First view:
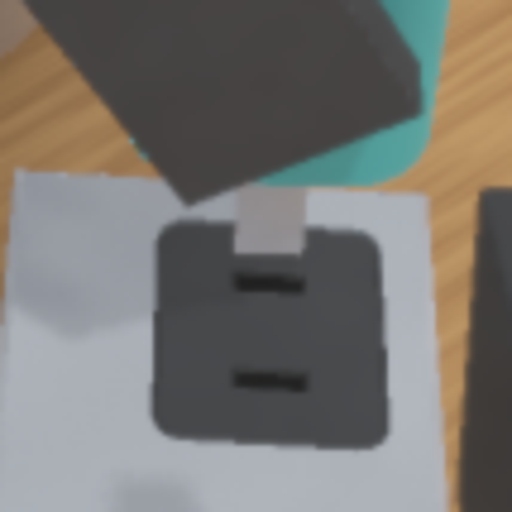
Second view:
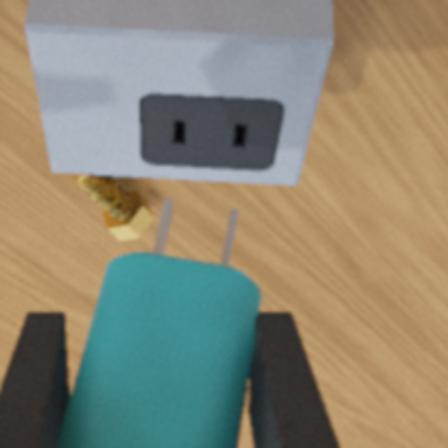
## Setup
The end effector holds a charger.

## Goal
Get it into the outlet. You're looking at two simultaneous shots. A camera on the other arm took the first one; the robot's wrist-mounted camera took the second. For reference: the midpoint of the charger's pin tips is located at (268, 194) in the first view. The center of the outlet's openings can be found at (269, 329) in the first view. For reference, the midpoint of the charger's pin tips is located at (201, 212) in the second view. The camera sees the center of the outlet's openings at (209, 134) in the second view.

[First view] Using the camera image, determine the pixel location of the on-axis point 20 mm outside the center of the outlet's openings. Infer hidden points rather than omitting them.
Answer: (289, 196)
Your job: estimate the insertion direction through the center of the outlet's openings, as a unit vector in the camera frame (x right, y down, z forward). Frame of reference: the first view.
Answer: [-0.05, 0.70, 0.71]
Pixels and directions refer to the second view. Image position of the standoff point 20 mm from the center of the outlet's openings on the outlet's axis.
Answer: (205, 214)
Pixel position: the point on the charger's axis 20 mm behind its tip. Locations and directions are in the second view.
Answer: (182, 298)
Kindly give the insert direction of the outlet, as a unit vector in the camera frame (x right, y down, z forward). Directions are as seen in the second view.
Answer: [0.07, -0.87, 0.48]
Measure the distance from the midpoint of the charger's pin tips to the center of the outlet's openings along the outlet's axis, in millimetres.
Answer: 21
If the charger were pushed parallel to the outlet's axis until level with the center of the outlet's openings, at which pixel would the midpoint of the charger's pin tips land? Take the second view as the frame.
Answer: (205, 127)
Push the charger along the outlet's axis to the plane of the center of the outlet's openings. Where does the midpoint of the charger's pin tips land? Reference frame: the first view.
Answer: (249, 335)
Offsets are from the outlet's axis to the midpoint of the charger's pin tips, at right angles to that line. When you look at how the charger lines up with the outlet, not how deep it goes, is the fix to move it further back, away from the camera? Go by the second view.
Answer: Yes
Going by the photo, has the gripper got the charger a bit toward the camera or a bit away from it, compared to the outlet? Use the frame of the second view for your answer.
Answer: A bit toward the camera, 2 mm.
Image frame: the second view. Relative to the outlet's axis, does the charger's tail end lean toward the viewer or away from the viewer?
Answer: toward
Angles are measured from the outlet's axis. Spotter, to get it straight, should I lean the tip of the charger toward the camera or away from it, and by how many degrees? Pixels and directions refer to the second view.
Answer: Toward the camera, 3°
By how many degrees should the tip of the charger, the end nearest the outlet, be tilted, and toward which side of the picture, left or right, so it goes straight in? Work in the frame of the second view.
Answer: 7° to the left
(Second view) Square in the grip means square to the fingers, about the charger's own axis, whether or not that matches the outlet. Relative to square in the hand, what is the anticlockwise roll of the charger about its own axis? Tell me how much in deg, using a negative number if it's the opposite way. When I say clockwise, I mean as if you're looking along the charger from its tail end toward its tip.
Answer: 0
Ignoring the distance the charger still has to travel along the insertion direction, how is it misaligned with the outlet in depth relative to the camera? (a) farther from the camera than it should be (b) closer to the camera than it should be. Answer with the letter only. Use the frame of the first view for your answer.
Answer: b
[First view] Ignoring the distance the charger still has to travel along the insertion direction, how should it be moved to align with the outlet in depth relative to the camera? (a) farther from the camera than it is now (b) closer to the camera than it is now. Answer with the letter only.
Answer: a
